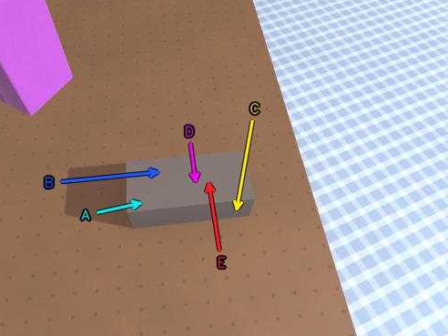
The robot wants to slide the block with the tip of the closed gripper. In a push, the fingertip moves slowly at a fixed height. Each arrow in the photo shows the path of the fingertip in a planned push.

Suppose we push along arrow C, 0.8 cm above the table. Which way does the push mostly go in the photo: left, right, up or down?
down

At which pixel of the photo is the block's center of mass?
(188, 189)

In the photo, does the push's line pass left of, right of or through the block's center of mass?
Right of it

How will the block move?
It slides, and turns clockwise by about 40° (seen from above).
